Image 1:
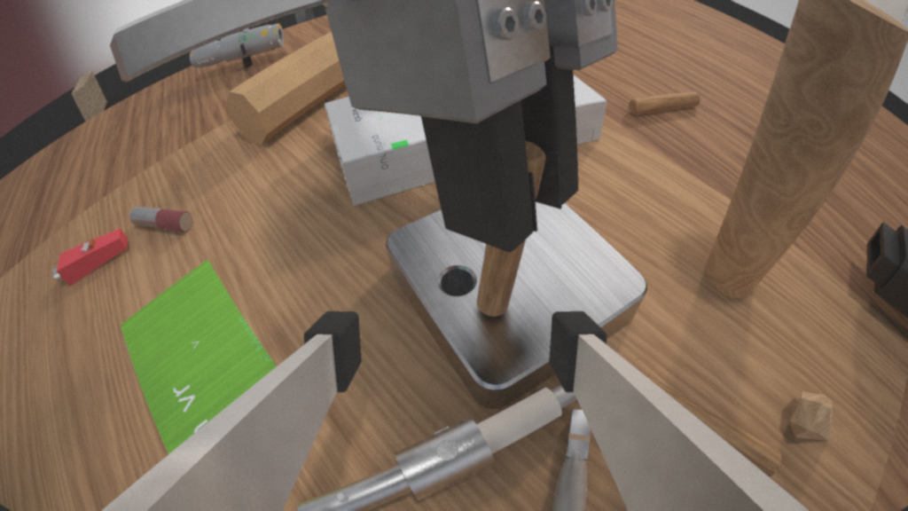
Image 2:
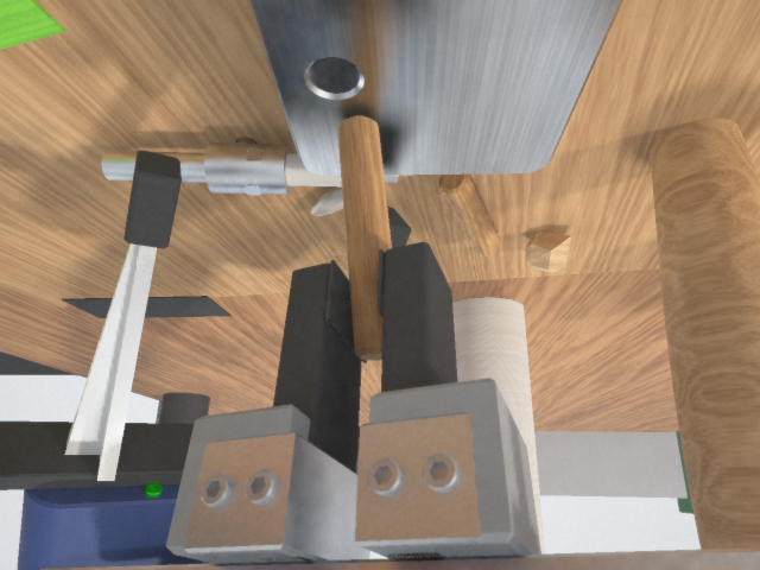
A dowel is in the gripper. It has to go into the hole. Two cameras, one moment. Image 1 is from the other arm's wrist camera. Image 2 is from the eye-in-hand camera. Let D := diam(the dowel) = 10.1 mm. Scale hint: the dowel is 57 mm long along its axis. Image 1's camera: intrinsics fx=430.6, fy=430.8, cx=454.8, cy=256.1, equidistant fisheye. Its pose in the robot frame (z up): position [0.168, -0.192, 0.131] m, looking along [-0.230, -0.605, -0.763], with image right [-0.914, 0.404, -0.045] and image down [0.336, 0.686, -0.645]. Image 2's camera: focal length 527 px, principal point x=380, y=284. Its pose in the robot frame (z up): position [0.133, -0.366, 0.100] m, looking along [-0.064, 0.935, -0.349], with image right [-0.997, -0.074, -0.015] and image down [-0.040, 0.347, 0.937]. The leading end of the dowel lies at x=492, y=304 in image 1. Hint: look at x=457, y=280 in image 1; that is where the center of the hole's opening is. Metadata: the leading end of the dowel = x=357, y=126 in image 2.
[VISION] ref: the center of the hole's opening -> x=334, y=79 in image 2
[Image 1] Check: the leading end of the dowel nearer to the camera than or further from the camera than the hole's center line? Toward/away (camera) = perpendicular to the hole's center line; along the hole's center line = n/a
Nearer
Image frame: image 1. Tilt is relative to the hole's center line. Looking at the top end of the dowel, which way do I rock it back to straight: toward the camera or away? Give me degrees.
Toward the camera, 2°
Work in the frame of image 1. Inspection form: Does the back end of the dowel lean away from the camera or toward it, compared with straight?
The back end leans 2° away from the camera.
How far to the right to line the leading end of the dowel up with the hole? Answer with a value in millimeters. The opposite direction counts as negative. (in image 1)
-11
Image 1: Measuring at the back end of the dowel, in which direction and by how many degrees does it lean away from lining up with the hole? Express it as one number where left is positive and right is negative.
-6°
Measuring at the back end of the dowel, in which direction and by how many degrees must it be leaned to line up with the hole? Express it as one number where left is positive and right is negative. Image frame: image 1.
+6°
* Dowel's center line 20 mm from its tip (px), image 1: x=501, y=262
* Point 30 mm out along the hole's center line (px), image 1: x=452, y=215
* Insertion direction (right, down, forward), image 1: [0.05, 0.65, 0.76]
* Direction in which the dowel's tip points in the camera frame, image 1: [-0.06, 0.67, 0.74]
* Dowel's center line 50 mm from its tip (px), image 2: x=376, y=322
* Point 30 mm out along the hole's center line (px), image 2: x=327, y=199
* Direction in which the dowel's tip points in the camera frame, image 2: [-0.09, -0.94, 0.33]
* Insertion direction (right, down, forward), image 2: [0.02, -0.94, 0.35]
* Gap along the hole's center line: 1 mm
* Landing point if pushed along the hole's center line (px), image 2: x=357, y=122
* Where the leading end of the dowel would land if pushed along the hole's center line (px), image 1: x=492, y=306
